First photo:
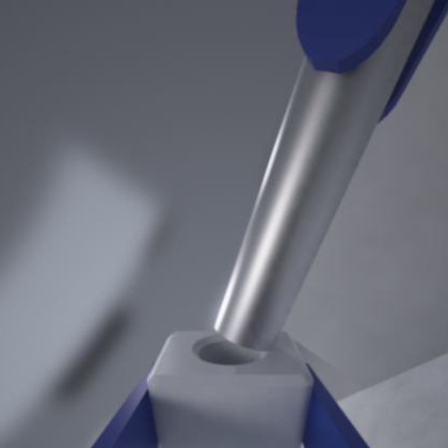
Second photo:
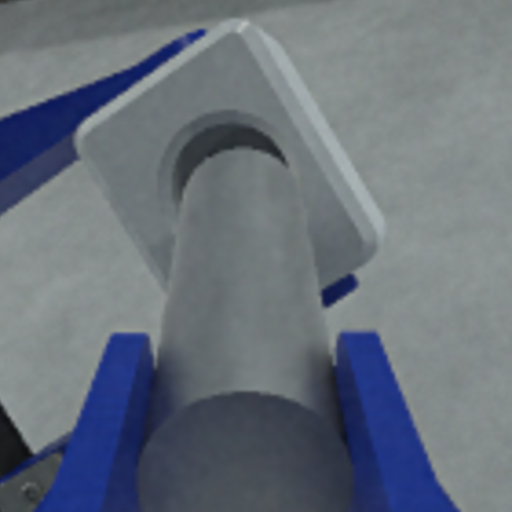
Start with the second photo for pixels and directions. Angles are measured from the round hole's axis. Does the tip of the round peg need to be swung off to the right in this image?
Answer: Yes.
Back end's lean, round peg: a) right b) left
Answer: a
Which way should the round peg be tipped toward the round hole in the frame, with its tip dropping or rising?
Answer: dropping
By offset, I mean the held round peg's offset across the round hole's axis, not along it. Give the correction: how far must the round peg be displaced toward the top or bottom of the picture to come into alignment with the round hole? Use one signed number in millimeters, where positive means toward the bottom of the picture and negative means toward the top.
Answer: -3.4 mm
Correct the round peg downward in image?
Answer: No
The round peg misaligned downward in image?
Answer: Yes
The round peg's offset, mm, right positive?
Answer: 3.2 mm
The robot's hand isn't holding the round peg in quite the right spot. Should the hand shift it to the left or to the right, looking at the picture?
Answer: It should shift it to the left.
